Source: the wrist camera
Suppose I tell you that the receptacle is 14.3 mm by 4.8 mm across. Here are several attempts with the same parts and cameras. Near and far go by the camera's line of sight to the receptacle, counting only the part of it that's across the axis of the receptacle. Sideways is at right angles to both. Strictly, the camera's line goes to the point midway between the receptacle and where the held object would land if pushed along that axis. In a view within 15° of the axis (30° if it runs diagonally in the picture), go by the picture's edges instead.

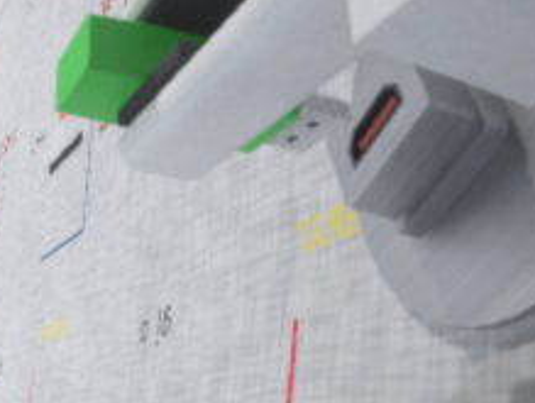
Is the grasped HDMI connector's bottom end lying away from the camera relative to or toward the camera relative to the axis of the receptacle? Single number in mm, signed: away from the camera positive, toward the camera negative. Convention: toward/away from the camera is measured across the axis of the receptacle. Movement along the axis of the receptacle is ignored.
-2.2
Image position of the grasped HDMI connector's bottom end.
(325, 124)
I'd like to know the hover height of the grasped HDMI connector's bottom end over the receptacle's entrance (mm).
9.9

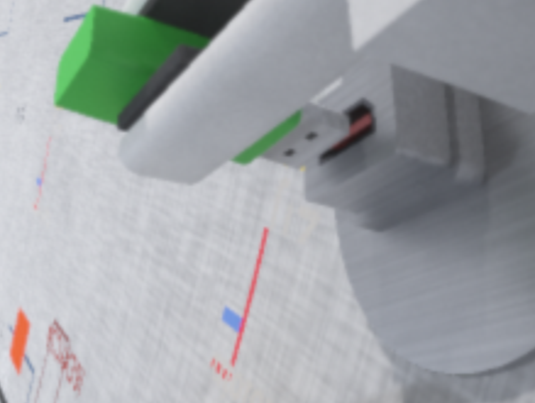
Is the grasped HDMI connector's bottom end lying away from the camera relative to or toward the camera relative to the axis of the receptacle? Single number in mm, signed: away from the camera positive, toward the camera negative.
+1.6
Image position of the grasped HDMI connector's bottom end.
(323, 139)
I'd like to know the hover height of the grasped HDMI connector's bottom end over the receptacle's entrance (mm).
2.4

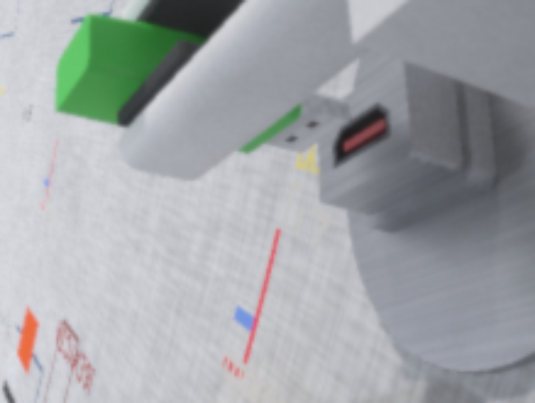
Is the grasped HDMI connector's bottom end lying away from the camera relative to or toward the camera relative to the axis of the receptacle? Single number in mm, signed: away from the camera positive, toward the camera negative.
0.0
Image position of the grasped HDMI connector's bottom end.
(325, 124)
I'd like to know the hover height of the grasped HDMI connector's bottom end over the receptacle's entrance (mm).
6.5

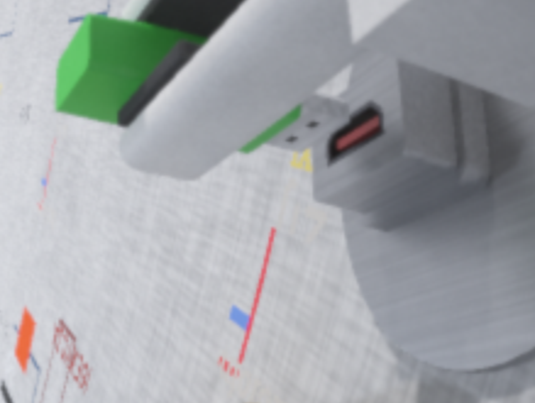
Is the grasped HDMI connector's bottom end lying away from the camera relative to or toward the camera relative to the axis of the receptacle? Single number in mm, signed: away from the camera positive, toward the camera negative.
+0.1
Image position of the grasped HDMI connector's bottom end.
(325, 124)
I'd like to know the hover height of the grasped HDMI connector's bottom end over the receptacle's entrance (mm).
5.2

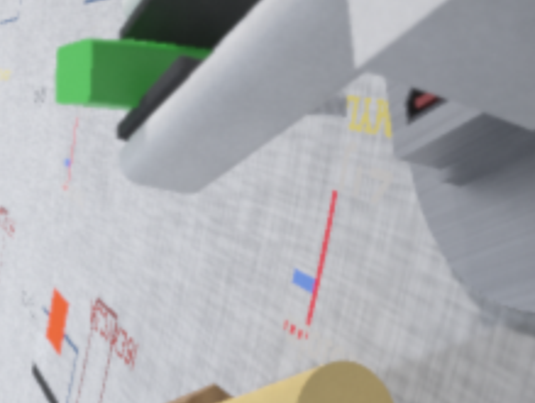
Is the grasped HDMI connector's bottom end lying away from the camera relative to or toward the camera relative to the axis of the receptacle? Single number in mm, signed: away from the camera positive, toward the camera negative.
+1.3
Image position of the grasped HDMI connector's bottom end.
(322, 101)
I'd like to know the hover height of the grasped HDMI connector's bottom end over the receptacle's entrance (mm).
19.8

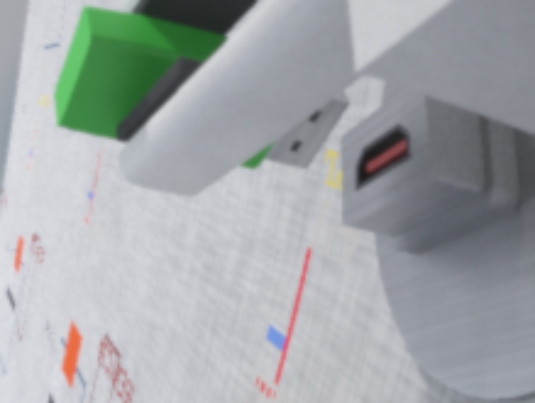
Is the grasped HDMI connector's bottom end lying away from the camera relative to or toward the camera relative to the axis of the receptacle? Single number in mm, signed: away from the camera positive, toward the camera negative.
+3.4
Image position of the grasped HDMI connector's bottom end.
(325, 127)
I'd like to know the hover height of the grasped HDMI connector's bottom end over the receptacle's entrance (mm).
8.7

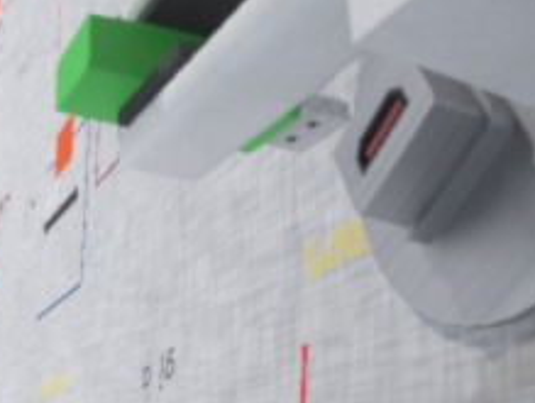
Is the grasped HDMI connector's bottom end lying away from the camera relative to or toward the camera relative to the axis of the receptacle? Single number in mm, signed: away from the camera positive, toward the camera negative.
-2.8
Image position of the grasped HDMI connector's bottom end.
(325, 124)
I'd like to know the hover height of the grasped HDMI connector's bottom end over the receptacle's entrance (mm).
11.8

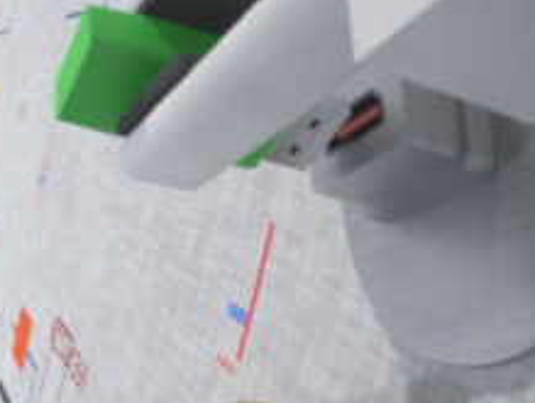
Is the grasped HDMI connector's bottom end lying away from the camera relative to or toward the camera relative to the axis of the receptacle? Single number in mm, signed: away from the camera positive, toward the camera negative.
+2.3
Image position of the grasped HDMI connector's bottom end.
(325, 132)
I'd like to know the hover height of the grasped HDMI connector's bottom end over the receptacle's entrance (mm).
3.1
